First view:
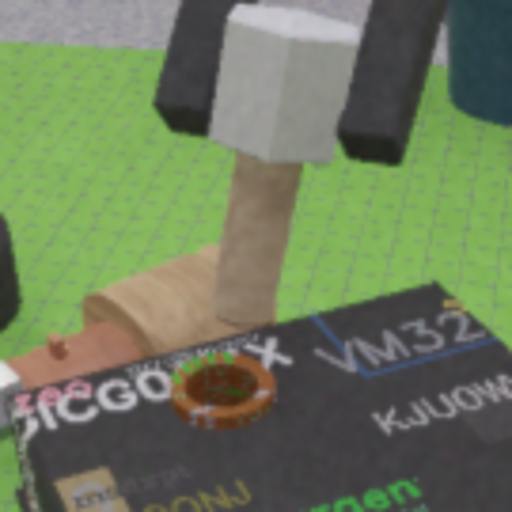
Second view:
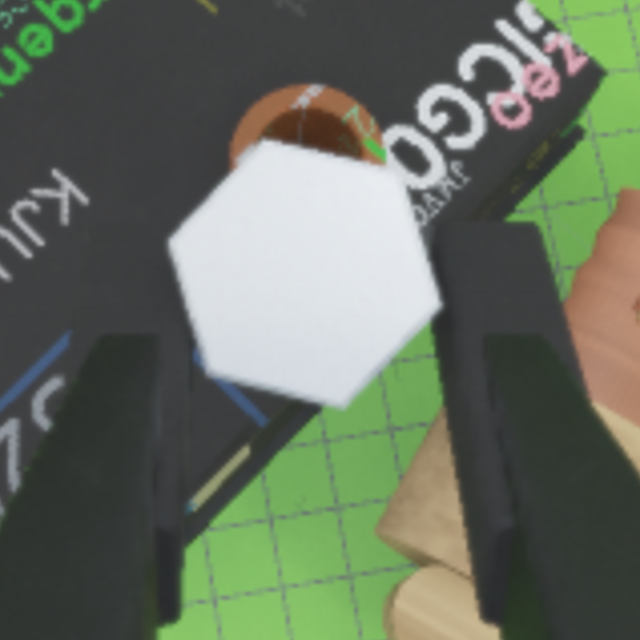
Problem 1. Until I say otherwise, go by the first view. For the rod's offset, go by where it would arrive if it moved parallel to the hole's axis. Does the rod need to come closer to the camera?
Yes.
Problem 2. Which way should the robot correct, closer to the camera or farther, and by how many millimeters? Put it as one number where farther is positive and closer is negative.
-14 mm
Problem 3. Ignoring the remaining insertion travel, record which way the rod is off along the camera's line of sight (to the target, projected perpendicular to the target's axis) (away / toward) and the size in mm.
Away, 14 mm
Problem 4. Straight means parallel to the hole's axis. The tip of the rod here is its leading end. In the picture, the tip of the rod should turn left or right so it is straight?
right
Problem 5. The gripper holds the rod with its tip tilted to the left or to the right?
The tip is tilted to the left.
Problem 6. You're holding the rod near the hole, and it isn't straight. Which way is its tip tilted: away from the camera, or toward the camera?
toward
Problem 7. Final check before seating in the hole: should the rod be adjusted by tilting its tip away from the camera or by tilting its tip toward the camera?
It should be adjusted by tilting its tip 9.5° away from the camera.
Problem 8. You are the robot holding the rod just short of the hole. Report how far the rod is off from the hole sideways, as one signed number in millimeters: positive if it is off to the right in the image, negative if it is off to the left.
+3 mm
